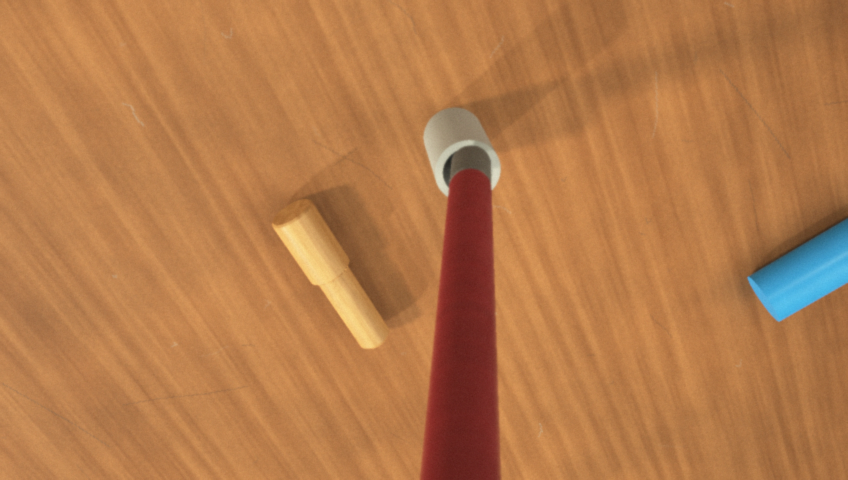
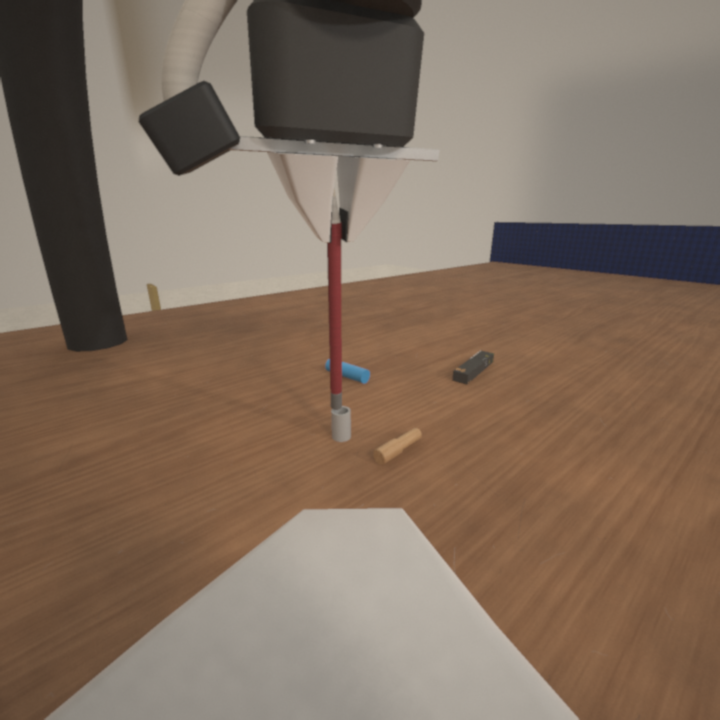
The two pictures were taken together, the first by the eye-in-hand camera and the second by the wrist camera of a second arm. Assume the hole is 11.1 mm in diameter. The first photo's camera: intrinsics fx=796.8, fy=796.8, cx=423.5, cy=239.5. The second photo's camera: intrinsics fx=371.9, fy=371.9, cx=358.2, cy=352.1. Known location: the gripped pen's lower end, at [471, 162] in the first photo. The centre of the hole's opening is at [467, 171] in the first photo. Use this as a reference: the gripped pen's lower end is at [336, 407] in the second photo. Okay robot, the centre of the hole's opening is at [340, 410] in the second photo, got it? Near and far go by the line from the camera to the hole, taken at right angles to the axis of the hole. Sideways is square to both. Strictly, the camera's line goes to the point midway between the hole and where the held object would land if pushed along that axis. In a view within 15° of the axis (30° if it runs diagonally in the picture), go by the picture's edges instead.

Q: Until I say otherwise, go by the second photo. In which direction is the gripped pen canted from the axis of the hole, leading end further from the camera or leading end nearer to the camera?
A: Further
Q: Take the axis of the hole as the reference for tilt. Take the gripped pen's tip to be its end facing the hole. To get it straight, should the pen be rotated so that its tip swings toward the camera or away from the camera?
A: Toward the camera
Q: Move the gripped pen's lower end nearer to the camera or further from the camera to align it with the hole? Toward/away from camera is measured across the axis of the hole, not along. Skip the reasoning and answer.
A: Further
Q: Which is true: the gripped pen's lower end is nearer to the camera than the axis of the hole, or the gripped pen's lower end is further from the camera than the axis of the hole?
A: Nearer
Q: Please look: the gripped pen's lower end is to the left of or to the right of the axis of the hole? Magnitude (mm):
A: Left, 3.4 mm
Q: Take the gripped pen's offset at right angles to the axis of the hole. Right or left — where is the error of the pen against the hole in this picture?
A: Left
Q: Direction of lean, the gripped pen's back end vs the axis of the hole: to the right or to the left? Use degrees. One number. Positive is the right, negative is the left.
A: 1
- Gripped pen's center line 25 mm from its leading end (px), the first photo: [469, 209]
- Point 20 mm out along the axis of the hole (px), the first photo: [484, 210]
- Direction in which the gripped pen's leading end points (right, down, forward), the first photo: [0.06, -0.43, 0.90]
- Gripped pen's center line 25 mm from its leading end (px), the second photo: [335, 379]
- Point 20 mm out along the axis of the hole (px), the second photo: [340, 386]
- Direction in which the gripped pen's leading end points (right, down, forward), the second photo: [-0.02, 0.86, 0.51]
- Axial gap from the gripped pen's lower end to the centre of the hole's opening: 3.4 mm
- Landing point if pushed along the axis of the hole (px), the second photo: [336, 411]
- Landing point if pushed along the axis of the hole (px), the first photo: [468, 156]
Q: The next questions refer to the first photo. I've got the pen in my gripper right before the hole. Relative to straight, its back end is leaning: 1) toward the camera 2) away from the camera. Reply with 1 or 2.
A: 1
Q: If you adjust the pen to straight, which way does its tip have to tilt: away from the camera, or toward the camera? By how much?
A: Toward the camera, 6 degrees
